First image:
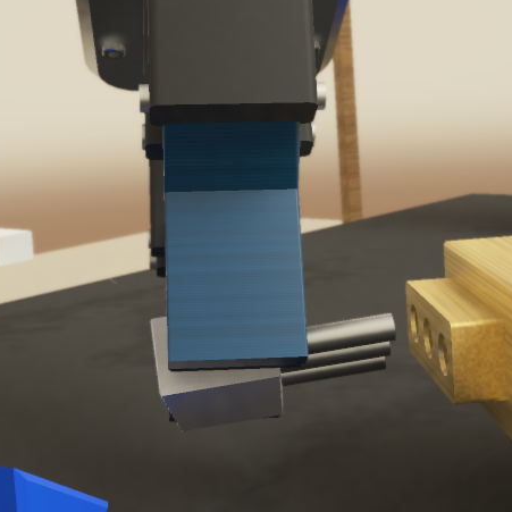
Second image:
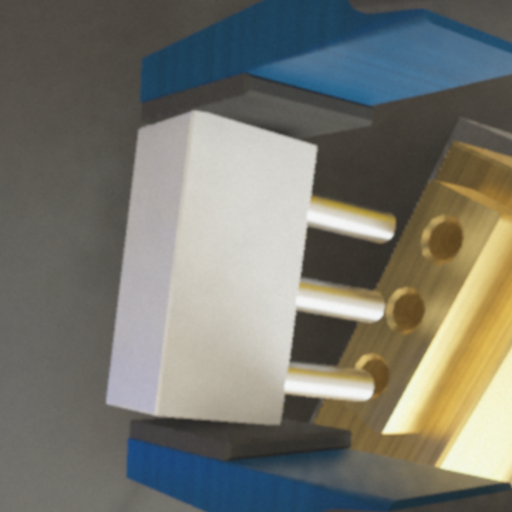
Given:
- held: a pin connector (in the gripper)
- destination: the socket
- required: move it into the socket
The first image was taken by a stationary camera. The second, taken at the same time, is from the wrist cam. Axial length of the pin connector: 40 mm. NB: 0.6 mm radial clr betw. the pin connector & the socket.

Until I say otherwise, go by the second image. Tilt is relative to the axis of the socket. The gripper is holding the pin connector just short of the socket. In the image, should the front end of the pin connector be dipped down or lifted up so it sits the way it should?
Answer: up

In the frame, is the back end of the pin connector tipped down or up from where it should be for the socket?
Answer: up

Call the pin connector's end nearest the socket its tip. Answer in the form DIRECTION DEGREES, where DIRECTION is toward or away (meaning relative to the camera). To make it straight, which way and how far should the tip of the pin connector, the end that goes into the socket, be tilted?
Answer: away 4.2

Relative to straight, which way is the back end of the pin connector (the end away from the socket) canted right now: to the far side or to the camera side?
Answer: Far side

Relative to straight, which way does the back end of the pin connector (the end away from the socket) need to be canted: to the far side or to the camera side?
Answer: Camera side

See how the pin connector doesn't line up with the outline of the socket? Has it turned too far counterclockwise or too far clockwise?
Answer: counterclockwise

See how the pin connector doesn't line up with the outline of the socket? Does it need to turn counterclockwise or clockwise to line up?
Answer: clockwise

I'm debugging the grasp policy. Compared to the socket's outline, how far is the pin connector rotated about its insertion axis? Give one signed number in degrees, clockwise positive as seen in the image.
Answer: -27.0°
